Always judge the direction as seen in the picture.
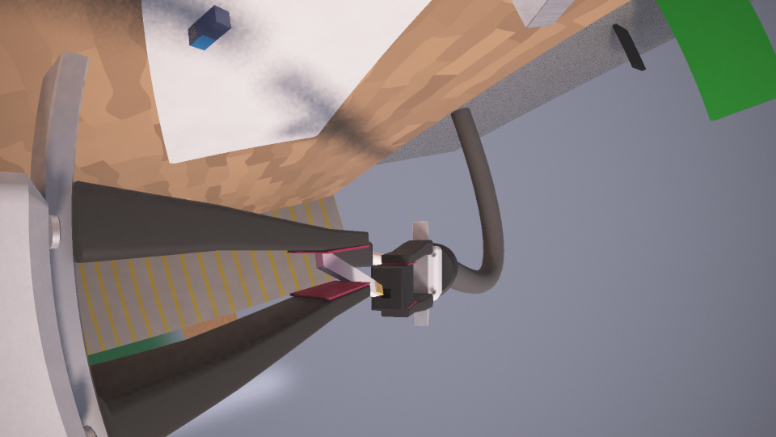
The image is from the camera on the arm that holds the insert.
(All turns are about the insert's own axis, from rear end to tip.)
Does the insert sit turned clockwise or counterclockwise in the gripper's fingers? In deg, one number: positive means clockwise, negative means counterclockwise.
-16
